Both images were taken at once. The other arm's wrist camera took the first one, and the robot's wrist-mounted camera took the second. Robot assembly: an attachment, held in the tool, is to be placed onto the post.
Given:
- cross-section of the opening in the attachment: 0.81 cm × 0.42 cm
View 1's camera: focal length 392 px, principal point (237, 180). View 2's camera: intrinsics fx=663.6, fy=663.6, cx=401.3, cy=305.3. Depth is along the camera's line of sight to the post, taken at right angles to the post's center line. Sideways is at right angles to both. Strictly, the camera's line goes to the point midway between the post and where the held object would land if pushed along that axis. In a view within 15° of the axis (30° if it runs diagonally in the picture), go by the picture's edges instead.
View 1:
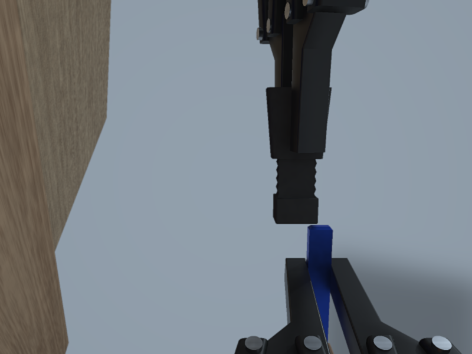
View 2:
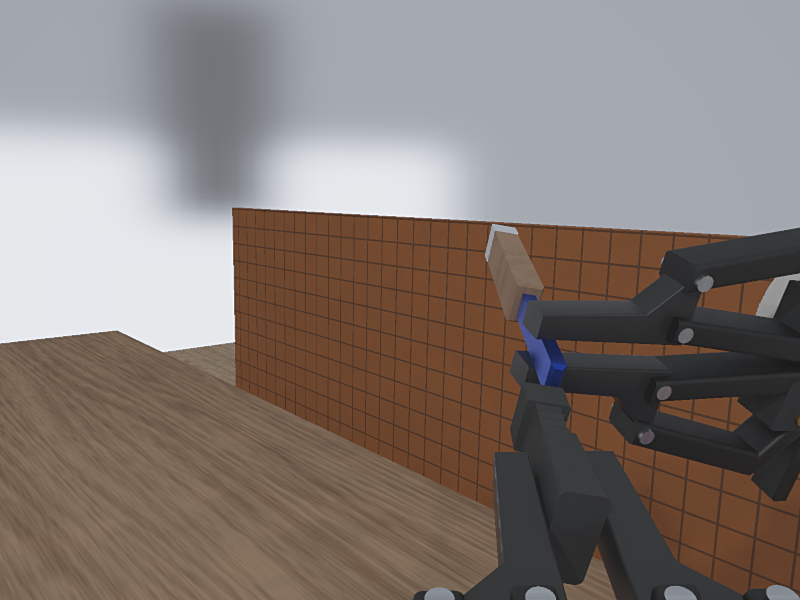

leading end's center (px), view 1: (294, 220)
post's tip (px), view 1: (320, 225)
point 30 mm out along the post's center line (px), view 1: (323, 136)
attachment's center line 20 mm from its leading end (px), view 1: (296, 163)
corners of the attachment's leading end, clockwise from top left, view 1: (272, 216), (312, 217), (318, 224), (275, 224)
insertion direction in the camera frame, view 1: [0.00, 0.98, 0.18]
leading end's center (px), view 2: (536, 409)
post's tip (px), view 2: (555, 380)
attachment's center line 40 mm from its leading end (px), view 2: (567, 522)
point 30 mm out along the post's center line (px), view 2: (585, 455)
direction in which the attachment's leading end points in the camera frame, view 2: [0.04, -0.39, 0.92]
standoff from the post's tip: 1 mm
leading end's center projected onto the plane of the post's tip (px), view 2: (535, 407)
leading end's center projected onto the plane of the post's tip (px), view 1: (294, 223)
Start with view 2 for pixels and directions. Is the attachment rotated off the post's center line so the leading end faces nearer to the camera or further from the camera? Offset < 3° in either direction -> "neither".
neither
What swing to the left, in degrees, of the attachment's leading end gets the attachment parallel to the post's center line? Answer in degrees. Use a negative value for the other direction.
1
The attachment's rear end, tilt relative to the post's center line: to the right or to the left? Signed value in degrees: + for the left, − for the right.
1
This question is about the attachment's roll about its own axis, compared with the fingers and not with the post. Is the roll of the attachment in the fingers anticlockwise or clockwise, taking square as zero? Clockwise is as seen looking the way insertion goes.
clockwise
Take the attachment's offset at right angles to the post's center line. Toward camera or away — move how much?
6 mm toward the camera.
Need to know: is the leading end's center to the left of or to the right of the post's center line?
left
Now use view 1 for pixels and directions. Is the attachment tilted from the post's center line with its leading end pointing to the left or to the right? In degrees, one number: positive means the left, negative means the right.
0
